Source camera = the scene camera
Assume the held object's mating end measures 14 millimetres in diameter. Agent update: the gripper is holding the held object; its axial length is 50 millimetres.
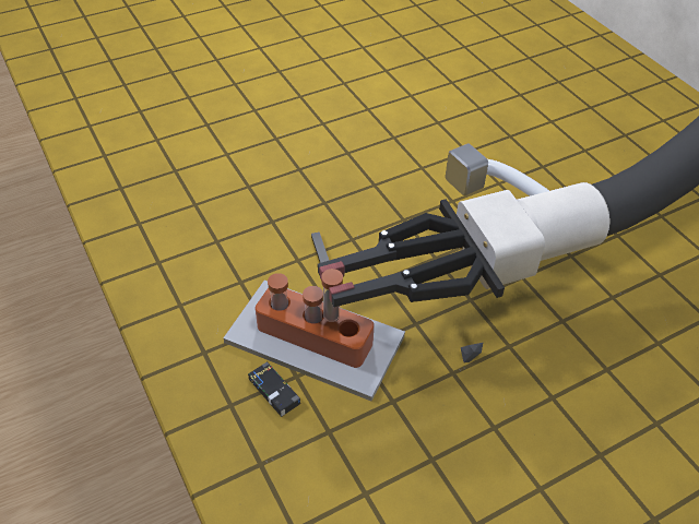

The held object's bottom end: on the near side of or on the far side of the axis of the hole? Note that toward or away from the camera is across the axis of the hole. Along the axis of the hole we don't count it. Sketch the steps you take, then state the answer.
Lower end at (331, 316), hole at (348, 328)
Gap along the axis ≈ 5.3 mm
Pushed straight in, it lands at (331, 320)
Its miss has a component of 8.0 px to the far side
Scale that way ≈ 0.95 px/mm
Offset = 8.0 / 0.95 = 8.4 mm
So: far side
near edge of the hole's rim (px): (348, 335)
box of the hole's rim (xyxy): [339, 320, 358, 335]
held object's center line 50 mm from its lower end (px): (332, 277)
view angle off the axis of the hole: 37°
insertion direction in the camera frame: [-0.02, 0.67, 0.75]
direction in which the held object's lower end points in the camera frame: [-0.03, 0.66, 0.75]
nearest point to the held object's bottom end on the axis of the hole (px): (348, 324)
